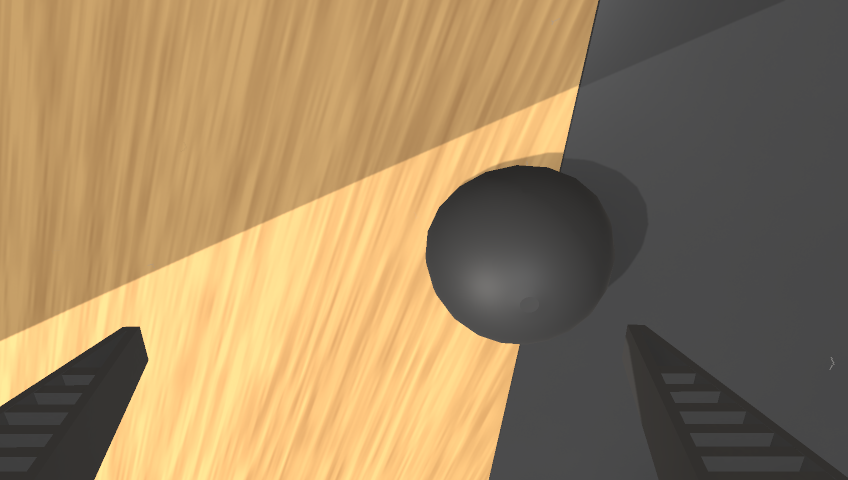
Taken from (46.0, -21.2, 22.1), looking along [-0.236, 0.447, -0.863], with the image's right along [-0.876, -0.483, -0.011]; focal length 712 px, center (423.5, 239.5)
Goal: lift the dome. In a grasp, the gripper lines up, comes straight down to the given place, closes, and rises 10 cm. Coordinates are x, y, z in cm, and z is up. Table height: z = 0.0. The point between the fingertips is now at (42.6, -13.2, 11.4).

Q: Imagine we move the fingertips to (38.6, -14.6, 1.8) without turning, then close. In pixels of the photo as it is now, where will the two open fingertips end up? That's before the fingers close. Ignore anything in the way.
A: (388, 169) and (683, 167)

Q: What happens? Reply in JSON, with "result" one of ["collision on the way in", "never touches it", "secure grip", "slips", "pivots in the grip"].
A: {"result": "never touches it"}

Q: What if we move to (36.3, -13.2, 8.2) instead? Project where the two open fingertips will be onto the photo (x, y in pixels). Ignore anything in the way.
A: (429, 360) and (798, 359)

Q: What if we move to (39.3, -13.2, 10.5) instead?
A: (306, 375) and (740, 374)

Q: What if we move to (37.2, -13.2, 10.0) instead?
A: (395, 396) and (804, 396)
